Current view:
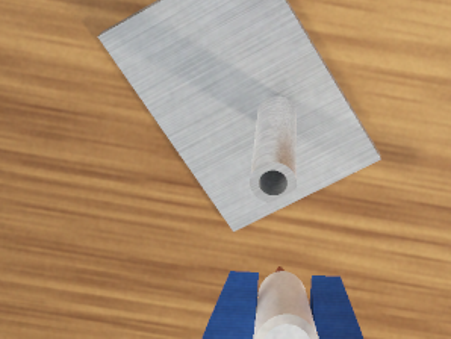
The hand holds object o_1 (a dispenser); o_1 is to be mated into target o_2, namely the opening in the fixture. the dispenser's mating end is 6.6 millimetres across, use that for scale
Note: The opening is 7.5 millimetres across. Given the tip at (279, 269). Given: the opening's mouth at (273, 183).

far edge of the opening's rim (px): (272, 195)
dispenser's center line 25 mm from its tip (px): (281, 288)
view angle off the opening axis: 34 deg
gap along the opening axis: 17.5 mm
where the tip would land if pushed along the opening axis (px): (281, 222)
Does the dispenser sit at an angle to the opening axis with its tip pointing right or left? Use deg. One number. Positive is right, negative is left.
-1
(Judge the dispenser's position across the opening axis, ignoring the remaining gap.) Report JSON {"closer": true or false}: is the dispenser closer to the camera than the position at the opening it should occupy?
{"closer": false}
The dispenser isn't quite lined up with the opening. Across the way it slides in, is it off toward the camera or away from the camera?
away
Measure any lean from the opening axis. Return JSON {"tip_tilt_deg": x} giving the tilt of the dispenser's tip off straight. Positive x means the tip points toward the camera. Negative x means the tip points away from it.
{"tip_tilt_deg": -32}
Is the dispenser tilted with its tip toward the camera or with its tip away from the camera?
It's tilted 32° with its tip away from the camera.
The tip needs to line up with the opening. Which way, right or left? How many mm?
2.5 mm left
